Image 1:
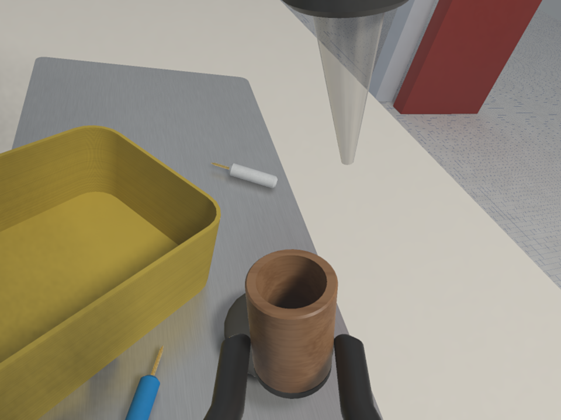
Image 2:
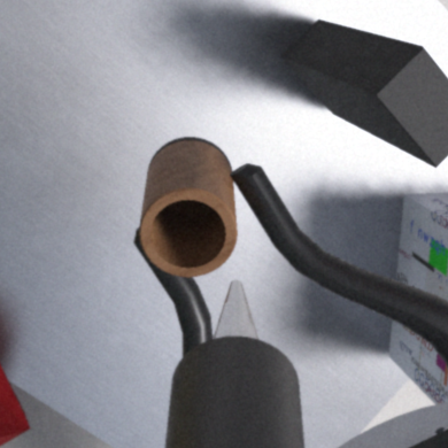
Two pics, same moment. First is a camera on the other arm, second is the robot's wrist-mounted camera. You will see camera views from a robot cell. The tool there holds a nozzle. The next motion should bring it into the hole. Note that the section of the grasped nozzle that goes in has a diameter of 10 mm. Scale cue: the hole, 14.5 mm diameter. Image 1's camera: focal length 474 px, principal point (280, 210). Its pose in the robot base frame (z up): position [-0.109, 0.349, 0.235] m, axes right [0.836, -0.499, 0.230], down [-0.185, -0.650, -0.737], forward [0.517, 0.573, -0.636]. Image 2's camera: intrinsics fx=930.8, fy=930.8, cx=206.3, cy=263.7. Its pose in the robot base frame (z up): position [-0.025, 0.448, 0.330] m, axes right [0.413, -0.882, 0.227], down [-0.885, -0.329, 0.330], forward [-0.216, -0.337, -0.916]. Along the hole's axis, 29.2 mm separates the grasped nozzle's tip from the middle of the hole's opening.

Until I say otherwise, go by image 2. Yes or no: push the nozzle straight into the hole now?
No. Tilt the nozzle's tail end 2° to the right and 4° nearer to the camera, pivoting on its tip. Shift the nozzle 8 mm to the left and 5 mm further from the camera. Then slide it straight in.
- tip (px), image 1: (347, 161)
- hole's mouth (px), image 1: (291, 280)
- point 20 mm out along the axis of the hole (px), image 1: (290, 204)
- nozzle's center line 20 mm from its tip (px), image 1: (348, 40)
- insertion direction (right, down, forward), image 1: [0.02, 0.77, 0.64]
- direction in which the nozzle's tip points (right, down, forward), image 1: [0.09, 0.75, 0.66]
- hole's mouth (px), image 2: (188, 234)
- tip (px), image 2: (236, 284)
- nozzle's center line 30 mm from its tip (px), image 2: (235, 403)
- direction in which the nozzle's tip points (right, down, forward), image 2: [0.03, -0.51, 0.86]
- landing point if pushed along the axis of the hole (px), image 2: (231, 212)
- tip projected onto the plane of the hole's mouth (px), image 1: (337, 281)
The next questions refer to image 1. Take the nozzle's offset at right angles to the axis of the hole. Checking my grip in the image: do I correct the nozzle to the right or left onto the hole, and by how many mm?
Left, 9 mm
